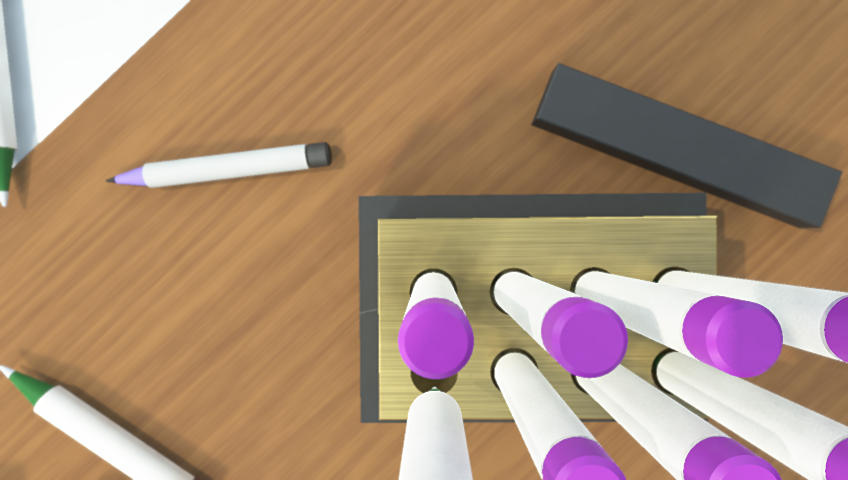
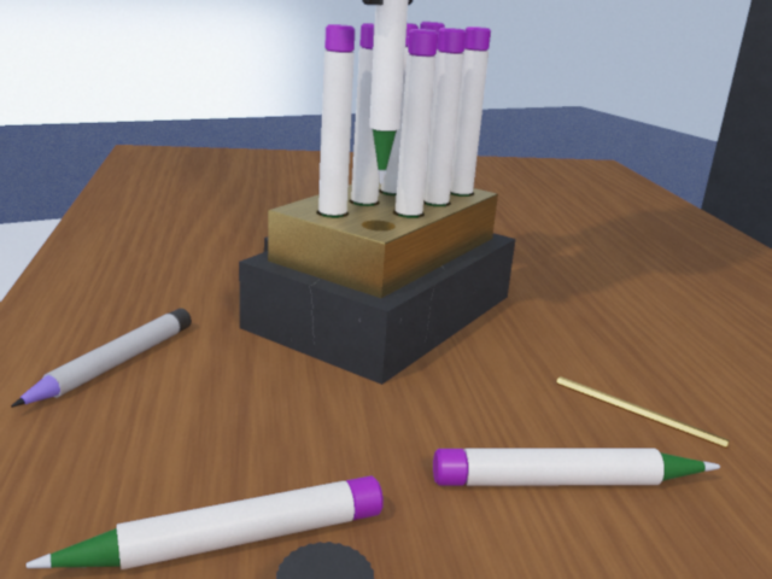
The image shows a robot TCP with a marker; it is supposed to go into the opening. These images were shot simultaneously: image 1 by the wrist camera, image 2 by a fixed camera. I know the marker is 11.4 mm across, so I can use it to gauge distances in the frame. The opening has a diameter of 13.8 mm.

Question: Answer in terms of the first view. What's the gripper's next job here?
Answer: It's lined up and straight, so push it straight in.
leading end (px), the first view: (434, 389)
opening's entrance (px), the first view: (434, 372)
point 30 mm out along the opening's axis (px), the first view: (435, 404)
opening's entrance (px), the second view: (378, 225)
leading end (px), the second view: (381, 183)
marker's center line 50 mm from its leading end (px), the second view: (389, 49)
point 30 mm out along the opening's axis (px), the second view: (383, 151)
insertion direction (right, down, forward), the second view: [-0.07, 0.92, 0.40]
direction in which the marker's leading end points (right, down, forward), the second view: [-0.06, 0.92, 0.40]
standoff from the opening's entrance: 17.3 mm
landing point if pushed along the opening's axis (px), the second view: (378, 225)
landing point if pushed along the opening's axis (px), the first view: (434, 372)
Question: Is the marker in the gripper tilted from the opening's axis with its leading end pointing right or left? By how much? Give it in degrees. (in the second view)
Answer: 0 deg
